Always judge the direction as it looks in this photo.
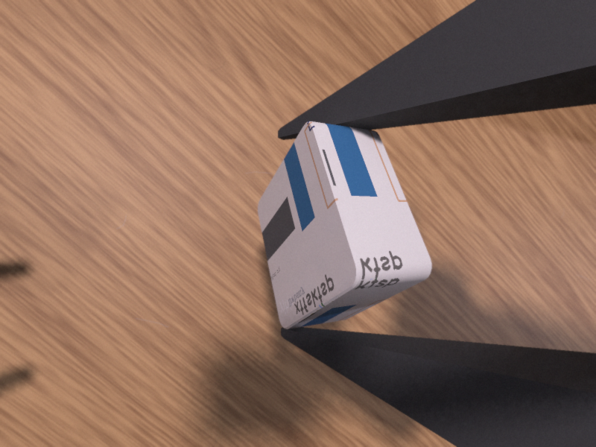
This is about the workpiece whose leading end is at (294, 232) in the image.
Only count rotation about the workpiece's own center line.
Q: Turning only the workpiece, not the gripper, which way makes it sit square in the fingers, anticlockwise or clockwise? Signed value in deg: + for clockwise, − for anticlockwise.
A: 27

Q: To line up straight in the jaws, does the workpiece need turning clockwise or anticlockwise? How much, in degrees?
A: 27° clockwise
